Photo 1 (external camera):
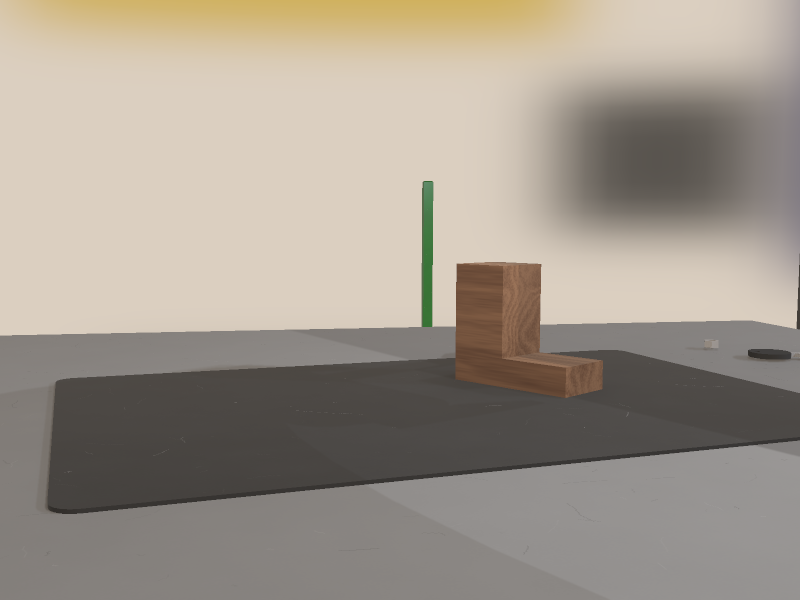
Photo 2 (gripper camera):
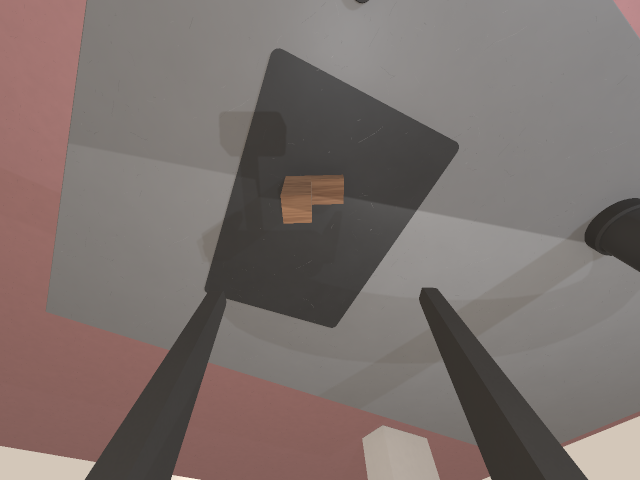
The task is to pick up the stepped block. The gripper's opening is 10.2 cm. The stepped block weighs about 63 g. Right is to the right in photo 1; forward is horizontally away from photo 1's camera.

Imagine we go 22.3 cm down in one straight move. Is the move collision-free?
Yes.
